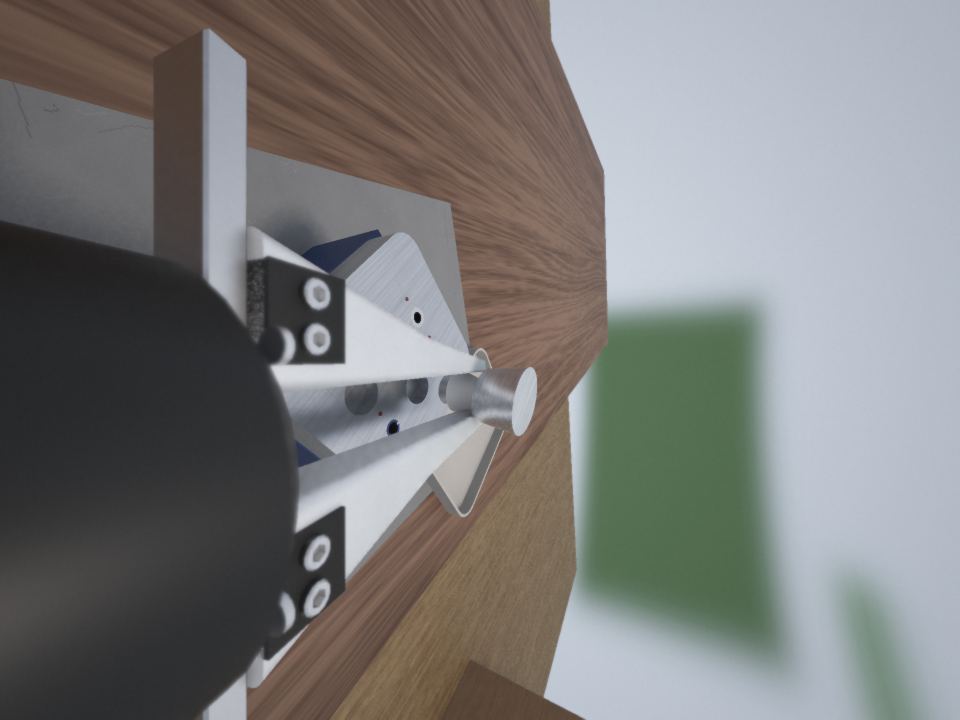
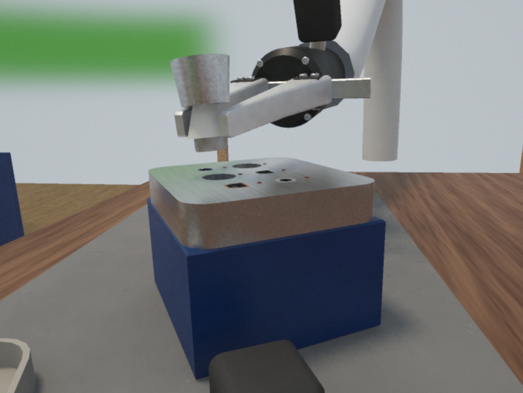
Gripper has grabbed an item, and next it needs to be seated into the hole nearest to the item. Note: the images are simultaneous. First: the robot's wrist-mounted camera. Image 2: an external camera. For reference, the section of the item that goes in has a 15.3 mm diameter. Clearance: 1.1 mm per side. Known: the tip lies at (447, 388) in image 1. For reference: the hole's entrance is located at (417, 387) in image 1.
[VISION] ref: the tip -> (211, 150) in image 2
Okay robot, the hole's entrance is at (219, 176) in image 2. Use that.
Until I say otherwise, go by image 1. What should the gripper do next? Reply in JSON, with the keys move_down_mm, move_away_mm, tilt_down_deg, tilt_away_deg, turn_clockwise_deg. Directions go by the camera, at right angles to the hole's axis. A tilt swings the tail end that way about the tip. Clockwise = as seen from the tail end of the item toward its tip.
{"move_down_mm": 0.0, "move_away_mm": -5.6, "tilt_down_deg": -5, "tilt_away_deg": 0, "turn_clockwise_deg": 0}
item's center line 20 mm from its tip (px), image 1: (481, 394)
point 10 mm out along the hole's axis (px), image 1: (433, 387)
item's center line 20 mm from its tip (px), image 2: (205, 108)
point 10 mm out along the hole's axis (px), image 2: (218, 157)
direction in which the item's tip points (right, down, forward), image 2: [0.10, 0.97, 0.20]
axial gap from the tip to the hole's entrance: 0.0142 m
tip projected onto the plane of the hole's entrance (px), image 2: (212, 178)
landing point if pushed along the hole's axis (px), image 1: (424, 387)
